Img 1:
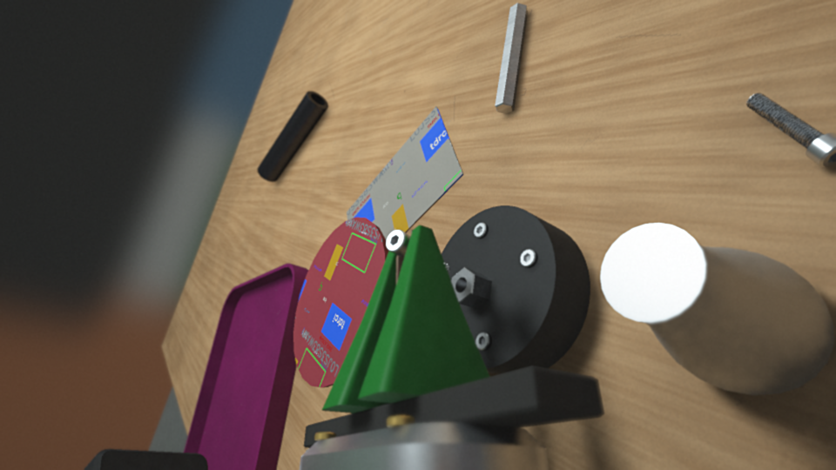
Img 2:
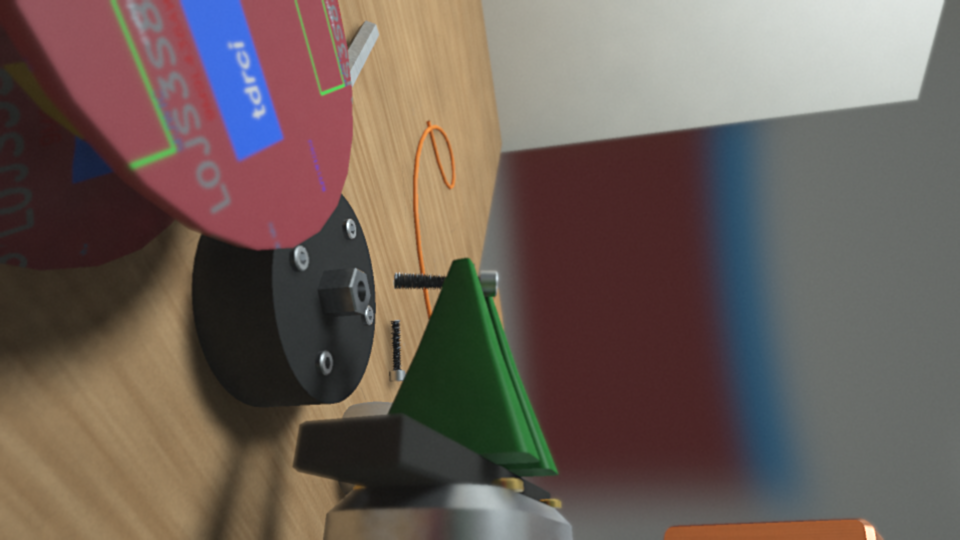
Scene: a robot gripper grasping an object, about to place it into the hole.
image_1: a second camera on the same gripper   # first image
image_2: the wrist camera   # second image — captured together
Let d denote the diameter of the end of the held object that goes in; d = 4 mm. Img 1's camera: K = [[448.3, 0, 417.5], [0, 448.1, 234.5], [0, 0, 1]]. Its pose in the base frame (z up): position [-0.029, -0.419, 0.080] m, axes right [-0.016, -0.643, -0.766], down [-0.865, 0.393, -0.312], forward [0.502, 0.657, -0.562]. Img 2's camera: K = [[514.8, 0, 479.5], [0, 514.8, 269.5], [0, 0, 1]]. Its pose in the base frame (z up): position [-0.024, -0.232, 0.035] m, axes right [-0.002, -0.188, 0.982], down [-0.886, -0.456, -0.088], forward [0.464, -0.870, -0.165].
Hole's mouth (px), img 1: (461, 284)

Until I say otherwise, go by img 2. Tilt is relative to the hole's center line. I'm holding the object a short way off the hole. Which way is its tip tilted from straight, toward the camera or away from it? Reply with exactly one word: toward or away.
toward

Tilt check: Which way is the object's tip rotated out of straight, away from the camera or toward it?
The tip is rotated 12.2° toward the camera.
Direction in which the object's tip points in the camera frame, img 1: [0.59, 0.39, 0.71]

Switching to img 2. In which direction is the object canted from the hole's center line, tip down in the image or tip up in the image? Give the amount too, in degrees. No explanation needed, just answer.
Up, 6.8 deg

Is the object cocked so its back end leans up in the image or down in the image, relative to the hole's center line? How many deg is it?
Down, 6.8 deg
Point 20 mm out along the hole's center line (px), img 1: (410, 267)

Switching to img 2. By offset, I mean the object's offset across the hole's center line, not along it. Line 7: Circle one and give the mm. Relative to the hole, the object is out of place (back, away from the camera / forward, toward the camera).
Back, away from the camera, 2 mm

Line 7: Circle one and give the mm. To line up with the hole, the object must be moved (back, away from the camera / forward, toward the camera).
Forward, toward the camera, 2 mm
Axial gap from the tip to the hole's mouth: 0.007 m
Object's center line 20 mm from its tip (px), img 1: (403, 245)
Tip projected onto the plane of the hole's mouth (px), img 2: (364, 283)

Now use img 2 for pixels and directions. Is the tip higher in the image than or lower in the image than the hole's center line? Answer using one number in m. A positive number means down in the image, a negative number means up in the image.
-0.002

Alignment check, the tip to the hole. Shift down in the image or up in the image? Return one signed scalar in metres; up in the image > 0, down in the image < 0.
-0.002
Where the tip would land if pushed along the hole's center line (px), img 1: (462, 277)
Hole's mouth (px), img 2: (361, 291)
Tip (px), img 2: (394, 280)
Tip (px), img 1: (444, 270)
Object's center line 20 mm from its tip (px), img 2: (481, 283)
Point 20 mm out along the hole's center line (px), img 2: (446, 284)
